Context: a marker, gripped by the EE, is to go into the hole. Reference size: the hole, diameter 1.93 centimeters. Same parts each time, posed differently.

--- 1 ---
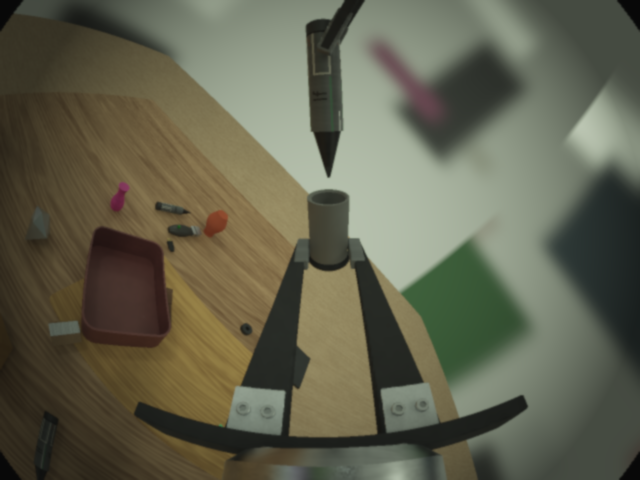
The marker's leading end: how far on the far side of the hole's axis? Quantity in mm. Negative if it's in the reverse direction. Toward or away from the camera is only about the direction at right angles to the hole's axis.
-2
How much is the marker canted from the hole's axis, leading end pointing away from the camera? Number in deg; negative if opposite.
-7
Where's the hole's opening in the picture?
(328, 196)
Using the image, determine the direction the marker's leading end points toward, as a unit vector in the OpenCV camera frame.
[0.04, 0.89, 0.45]

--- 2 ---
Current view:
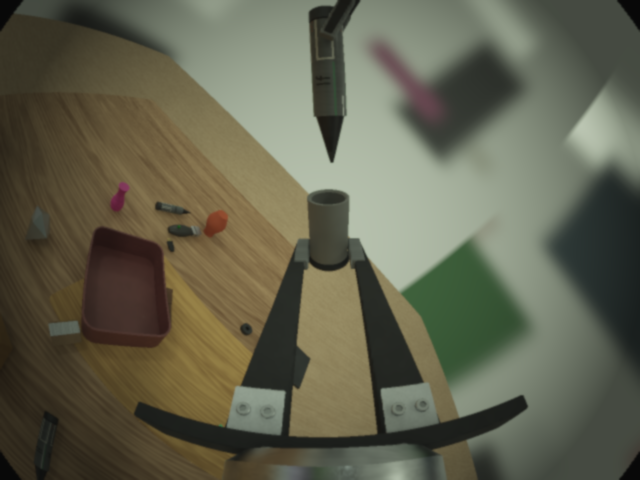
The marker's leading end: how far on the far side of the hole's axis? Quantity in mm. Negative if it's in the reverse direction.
-1
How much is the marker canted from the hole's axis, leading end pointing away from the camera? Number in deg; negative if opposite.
-6
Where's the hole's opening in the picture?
(328, 196)
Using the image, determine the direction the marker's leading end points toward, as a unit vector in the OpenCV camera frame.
[0.04, 0.89, 0.46]

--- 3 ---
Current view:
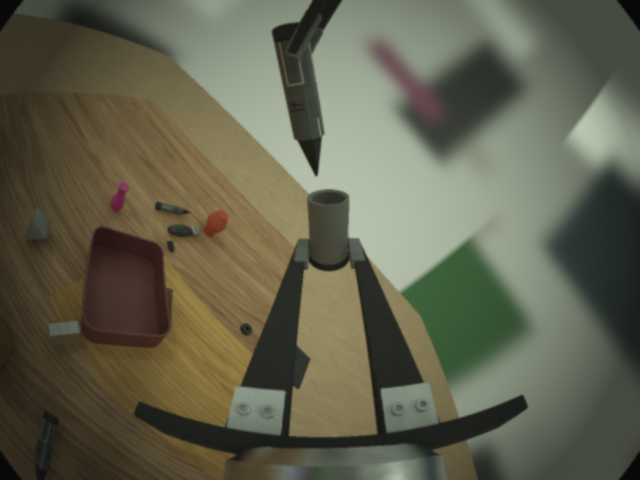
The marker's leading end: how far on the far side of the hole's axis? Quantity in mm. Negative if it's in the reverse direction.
9
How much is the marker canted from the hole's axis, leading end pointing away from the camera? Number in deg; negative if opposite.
7
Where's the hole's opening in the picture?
(328, 196)
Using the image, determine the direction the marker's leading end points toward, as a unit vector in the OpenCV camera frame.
[0.15, 0.75, 0.65]

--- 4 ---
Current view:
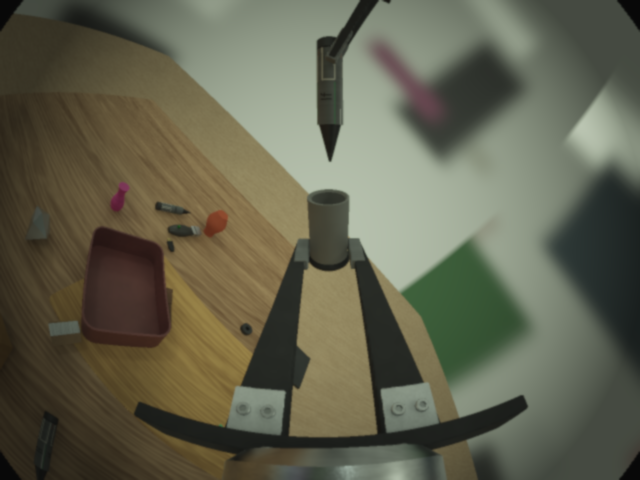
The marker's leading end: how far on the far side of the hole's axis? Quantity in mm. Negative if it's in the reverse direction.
30
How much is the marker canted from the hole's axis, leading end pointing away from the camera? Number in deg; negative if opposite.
-10
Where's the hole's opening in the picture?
(328, 196)
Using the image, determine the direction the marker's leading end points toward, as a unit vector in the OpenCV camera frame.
[0.01, 0.91, 0.41]

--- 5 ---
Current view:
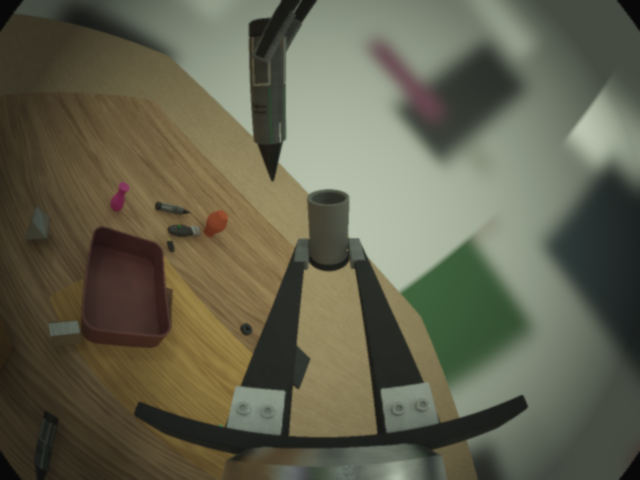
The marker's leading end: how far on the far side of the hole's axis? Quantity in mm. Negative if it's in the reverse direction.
4
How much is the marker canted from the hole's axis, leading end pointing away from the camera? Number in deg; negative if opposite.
9
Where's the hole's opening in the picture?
(328, 196)
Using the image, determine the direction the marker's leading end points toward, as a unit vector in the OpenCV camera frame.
[-0.04, 0.74, 0.67]

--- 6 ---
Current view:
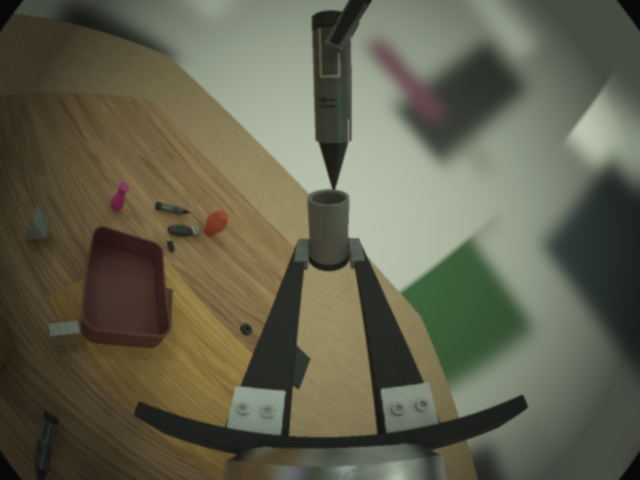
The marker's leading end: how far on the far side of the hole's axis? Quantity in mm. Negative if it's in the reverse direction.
-13
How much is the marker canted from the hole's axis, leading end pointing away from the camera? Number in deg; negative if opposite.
-1
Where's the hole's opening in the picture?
(328, 196)
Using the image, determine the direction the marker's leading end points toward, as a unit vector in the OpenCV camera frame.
[0.03, 0.84, 0.54]

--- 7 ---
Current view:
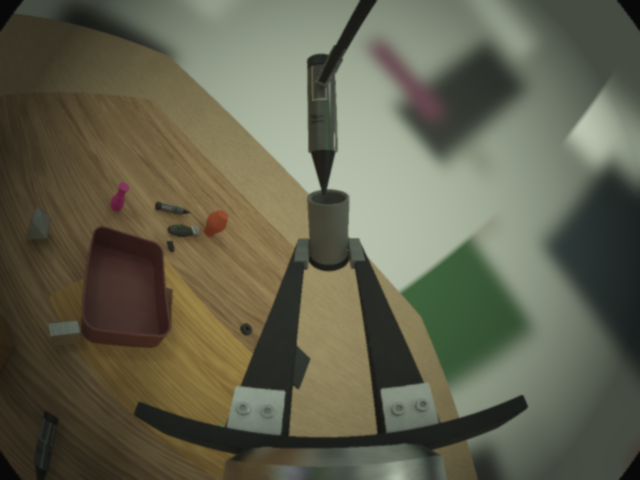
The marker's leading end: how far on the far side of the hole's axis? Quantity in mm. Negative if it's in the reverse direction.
2
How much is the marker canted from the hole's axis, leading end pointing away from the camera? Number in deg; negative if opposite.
-20
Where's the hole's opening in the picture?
(328, 196)
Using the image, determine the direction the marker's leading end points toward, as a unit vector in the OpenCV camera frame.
[0.02, 0.97, 0.23]

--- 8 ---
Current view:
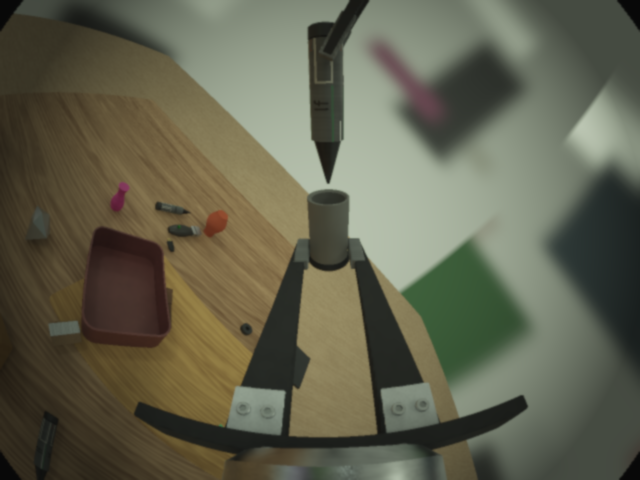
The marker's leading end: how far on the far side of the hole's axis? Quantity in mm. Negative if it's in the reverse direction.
0
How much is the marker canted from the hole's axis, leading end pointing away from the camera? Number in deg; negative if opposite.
0
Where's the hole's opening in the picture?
(328, 196)
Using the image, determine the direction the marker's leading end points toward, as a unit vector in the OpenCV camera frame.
[0.03, 0.83, 0.55]
